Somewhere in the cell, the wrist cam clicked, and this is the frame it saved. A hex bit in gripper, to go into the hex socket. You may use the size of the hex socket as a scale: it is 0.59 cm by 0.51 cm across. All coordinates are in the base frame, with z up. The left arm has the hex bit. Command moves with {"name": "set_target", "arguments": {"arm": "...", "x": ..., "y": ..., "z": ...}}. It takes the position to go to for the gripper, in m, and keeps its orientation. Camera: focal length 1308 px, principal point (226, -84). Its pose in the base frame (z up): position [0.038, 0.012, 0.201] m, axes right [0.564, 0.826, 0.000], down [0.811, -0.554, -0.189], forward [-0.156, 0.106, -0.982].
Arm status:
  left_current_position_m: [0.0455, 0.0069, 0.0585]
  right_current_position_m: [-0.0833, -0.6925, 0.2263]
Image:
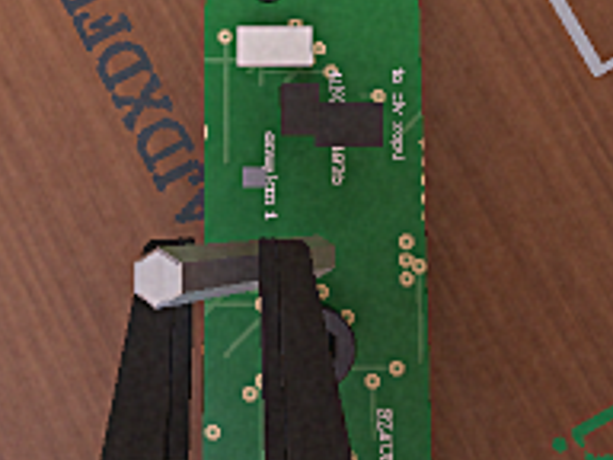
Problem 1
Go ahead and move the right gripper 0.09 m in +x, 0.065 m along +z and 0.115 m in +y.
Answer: {"name": "set_target", "arguments": {"arm": "right", "x": 0.0067, "y": -0.5775, "z": 0.2913}}
